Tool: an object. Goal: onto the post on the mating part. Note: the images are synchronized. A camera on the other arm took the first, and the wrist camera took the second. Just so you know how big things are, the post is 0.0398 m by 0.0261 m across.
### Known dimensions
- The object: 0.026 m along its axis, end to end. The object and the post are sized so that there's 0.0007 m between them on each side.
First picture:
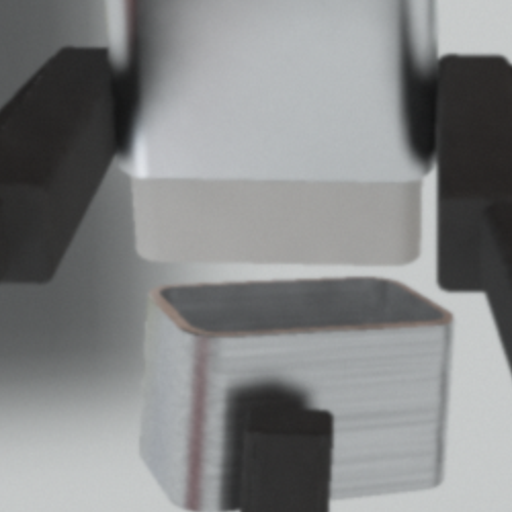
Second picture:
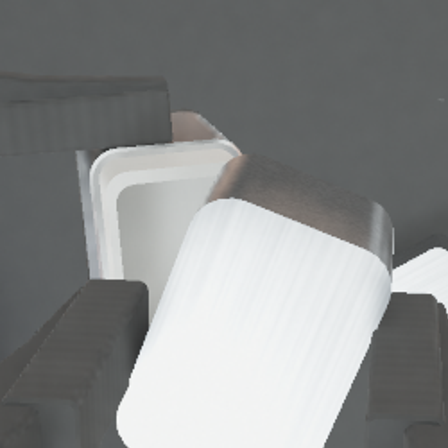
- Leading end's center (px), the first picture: (301, 303)
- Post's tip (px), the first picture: (285, 216)
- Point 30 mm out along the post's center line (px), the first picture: (289, 386)
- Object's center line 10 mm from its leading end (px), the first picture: (297, 364)
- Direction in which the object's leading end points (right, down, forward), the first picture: [0.06, -1.00, -0.07]
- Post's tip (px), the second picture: (187, 272)
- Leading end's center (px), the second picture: (269, 294)
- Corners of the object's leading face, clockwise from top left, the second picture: (230, 141), (405, 212), (305, 435), (140, 371)
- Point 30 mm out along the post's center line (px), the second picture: (216, 322)
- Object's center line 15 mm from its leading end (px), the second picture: (259, 328)
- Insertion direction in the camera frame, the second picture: [-0.30, -0.25, 0.92]
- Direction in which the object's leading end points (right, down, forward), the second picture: [0.02, -0.32, 0.95]
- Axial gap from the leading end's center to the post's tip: 22 mm
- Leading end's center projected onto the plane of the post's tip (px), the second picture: (244, 260)
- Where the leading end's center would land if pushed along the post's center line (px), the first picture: (298, 181)
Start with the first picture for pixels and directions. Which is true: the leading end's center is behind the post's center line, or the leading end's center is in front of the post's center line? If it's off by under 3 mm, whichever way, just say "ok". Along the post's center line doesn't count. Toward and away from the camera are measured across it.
Behind
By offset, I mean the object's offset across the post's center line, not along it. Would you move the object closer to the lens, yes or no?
Yes
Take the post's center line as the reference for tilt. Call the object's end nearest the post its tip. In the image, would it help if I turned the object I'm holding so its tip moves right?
No
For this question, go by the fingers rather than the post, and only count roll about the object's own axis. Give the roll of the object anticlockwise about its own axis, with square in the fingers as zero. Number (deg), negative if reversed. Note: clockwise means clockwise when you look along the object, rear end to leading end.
-21
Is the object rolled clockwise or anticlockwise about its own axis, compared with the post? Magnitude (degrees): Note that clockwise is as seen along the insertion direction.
25° clockwise
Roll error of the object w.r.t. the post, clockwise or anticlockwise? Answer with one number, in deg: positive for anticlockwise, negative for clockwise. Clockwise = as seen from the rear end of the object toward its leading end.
-25
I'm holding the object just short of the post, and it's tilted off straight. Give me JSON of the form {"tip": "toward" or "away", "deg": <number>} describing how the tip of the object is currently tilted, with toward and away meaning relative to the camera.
{"tip": "away", "deg": 18}
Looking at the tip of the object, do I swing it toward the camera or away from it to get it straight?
Toward
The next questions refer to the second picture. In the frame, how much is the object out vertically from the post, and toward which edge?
1 mm, toward the top edge
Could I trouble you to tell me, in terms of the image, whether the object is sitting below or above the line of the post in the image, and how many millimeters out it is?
Above, 1 mm
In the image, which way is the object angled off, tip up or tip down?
Tip up
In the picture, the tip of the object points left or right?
right
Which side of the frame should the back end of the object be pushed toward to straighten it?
Right
